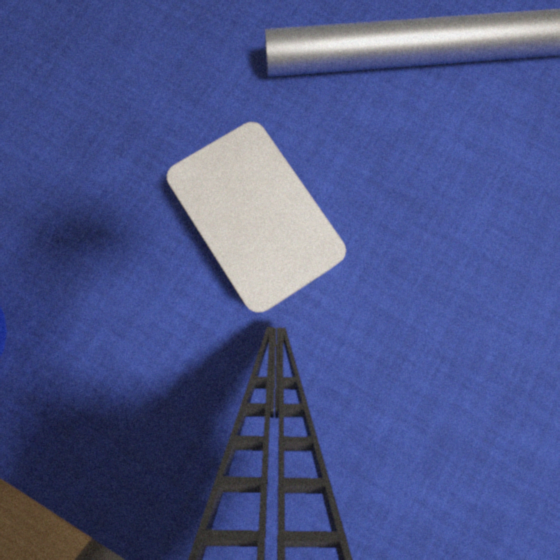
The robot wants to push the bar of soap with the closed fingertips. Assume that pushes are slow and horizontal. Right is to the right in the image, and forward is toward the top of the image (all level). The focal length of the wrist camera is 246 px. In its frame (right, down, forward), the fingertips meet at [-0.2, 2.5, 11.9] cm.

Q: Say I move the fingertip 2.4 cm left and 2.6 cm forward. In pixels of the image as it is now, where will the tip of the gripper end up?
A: [227, 278]

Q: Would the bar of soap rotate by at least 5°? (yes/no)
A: yes
